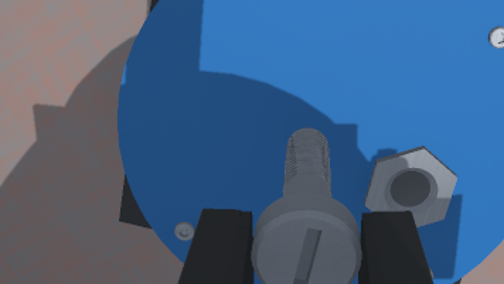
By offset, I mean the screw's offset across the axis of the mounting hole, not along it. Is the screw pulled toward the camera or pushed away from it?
pulled
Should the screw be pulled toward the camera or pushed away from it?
pushed
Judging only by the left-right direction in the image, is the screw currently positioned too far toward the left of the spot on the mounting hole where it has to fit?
Yes
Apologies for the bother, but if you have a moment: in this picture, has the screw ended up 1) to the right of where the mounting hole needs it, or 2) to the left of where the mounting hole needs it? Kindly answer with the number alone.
2
